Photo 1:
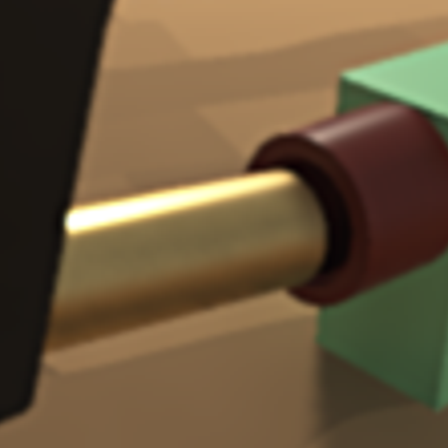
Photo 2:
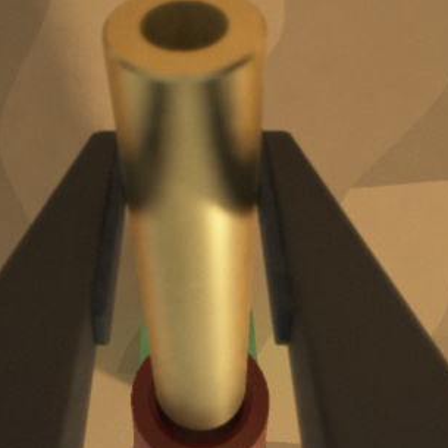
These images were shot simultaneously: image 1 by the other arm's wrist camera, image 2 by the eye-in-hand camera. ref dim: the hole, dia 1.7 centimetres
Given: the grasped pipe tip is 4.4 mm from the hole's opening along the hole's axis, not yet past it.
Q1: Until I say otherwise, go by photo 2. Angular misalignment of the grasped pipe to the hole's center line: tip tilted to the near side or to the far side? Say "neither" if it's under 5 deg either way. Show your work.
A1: If it were straight, the grasped pipe would be seen about 31° from end-on
It's seen about 23° from end-on
Its rear end leans 31 - 23 = 8° to the near side, so its tip points to the far side
=> Far side
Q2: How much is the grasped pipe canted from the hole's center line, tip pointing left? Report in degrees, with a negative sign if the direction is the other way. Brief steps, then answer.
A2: Tip at [200, 381]
50 mm back along its center line: [192, 216]
If it were straight, that would be at [201, 178]
The difference has a component of 8.4 px left
At about 7.19 px/mm, that's 8.4 / 7.19 = 1.2 mm
Its rear end leans asin(1.2 / 50) = 1° that way, so its tip points right
=> -1
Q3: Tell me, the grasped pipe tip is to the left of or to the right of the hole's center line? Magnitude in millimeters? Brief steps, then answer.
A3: Tip at [200, 381], hole at [200, 394]
Gap along the axis ≈ 4.4 mm
Pushed straight in, it lands at [200, 394]
Its miss has a component of 0.0 px left
Scale that way ≈ 5.26 px/mm
Offset = 0.0 / 5.26 = 0.0 mm
=> 0.0 mm
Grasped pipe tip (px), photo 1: [281, 230]
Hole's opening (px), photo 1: [303, 222]
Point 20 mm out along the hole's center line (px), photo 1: [199, 261]
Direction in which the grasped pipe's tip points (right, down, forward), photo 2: [0.04, 0.77, 0.64]
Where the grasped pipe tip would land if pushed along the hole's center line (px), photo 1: [303, 221]
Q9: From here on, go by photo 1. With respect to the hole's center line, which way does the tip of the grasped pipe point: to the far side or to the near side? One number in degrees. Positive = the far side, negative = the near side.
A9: 6
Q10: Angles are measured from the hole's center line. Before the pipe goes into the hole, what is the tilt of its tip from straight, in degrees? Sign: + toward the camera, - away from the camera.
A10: -6°
